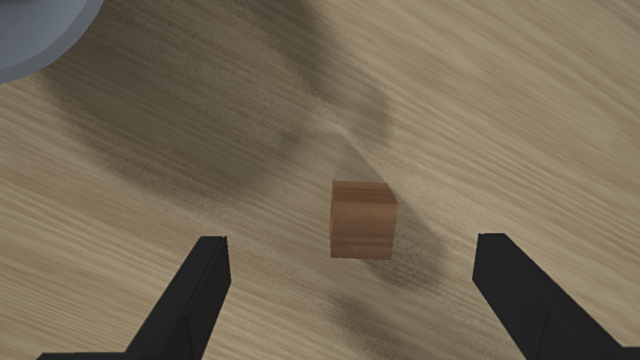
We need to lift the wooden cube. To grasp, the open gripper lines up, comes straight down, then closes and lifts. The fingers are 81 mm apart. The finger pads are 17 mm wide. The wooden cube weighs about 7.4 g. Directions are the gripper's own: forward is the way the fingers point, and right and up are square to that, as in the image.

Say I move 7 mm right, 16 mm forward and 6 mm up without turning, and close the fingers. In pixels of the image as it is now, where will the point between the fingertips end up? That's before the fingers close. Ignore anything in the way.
(366, 222)

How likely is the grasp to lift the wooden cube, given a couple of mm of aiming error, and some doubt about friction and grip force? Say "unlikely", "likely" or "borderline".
borderline

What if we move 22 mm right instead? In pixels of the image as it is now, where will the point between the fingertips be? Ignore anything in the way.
(420, 257)

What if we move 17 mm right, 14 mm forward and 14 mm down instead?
(392, 269)
